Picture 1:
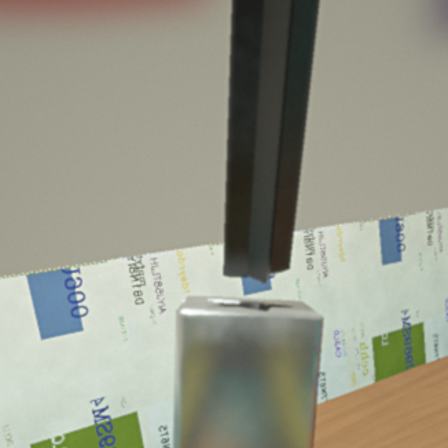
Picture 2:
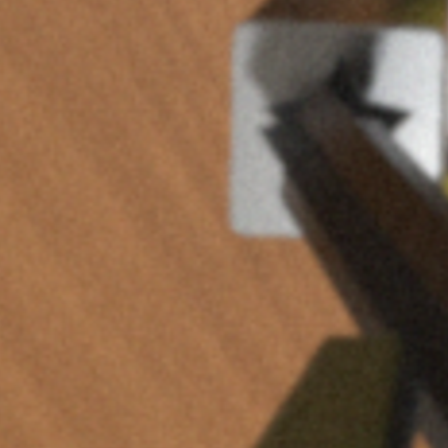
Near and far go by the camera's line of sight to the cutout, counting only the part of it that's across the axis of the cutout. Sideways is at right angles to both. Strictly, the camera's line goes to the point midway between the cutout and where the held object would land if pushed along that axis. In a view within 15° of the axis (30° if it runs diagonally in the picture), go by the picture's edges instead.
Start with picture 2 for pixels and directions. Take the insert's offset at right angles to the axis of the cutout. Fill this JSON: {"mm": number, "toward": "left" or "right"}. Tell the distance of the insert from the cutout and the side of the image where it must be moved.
{"mm": 1.6, "toward": "right"}

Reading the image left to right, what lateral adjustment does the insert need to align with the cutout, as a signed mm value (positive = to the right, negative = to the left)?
+1.6 mm

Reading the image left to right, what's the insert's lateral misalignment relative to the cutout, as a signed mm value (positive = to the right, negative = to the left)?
-1.6 mm

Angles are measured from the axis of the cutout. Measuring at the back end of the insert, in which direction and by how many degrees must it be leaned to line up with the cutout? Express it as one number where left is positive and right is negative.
+19°

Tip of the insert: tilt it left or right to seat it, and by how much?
Right by 19°
